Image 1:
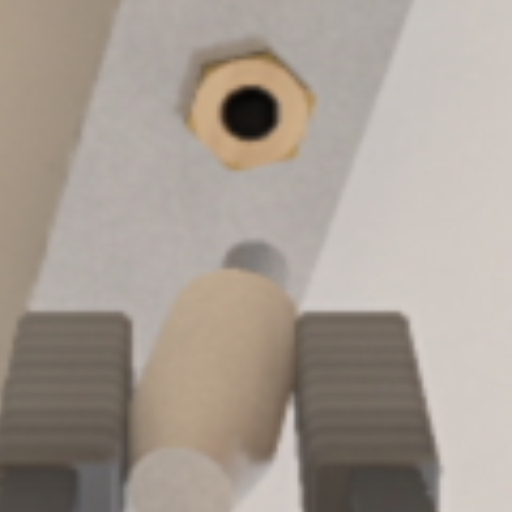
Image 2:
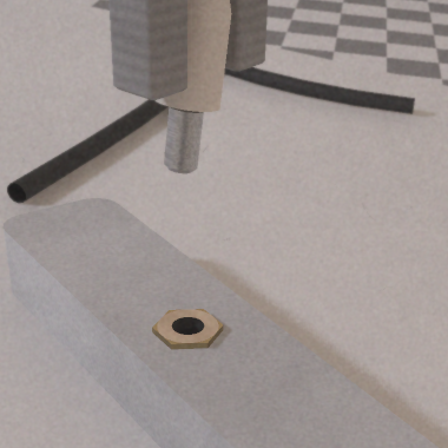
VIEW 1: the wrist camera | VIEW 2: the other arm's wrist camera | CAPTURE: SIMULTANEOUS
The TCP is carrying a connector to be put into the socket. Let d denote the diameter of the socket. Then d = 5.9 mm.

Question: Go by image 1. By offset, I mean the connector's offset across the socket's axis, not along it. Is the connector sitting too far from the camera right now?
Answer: Yes
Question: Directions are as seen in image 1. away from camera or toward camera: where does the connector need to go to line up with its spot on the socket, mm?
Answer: toward camera, 1.5 mm
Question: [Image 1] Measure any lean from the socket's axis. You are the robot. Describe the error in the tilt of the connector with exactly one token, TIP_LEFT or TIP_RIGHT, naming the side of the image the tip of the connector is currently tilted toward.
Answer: TIP_RIGHT
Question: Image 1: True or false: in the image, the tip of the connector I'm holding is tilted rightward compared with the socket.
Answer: True
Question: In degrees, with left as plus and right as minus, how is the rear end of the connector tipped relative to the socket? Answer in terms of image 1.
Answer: +10°
